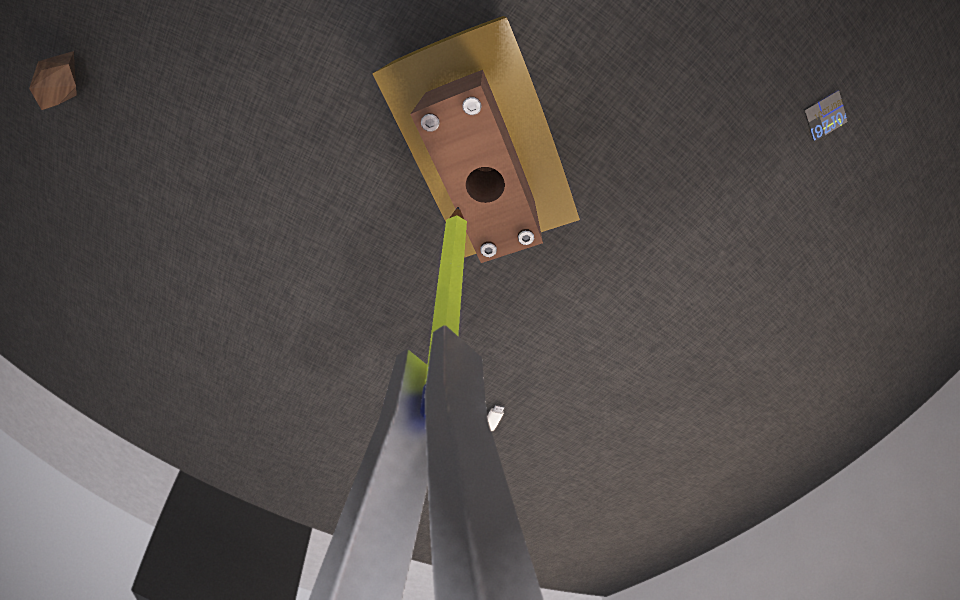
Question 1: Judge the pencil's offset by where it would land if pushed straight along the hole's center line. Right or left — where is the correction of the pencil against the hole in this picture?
Right

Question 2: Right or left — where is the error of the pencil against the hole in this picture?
Left

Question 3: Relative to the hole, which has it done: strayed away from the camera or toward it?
away

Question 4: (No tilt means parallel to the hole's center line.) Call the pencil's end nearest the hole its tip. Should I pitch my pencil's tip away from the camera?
Yes.

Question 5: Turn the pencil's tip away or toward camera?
away

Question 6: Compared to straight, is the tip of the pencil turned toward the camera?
Yes
